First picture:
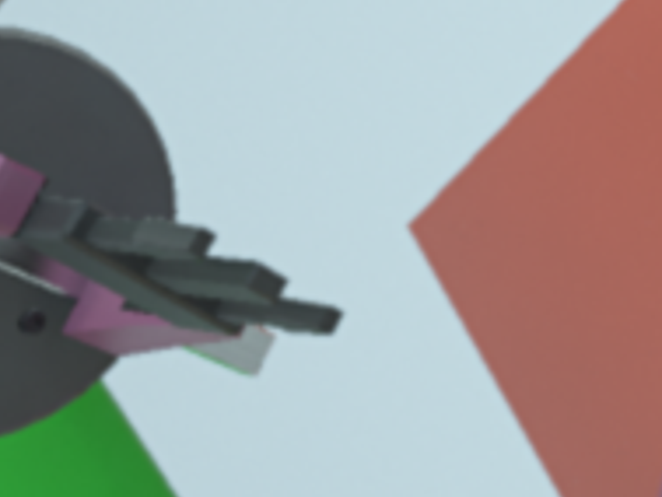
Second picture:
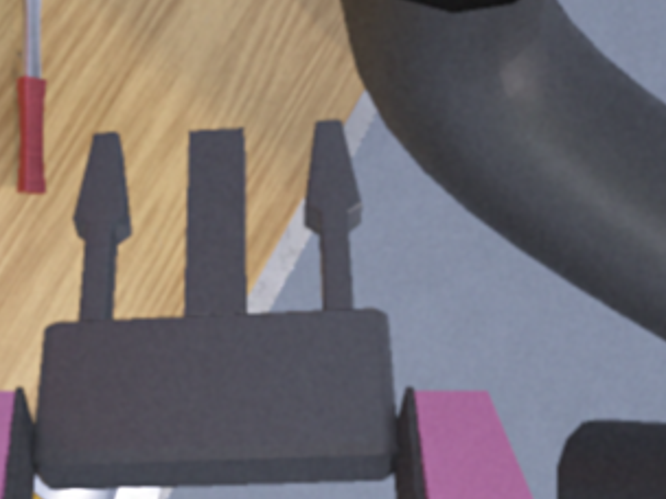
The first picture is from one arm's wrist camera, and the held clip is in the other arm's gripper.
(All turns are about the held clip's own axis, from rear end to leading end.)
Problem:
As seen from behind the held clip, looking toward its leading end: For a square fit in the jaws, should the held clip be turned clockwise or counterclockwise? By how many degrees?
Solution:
Clockwise, 5 degrees
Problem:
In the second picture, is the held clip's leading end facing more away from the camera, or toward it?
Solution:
Away
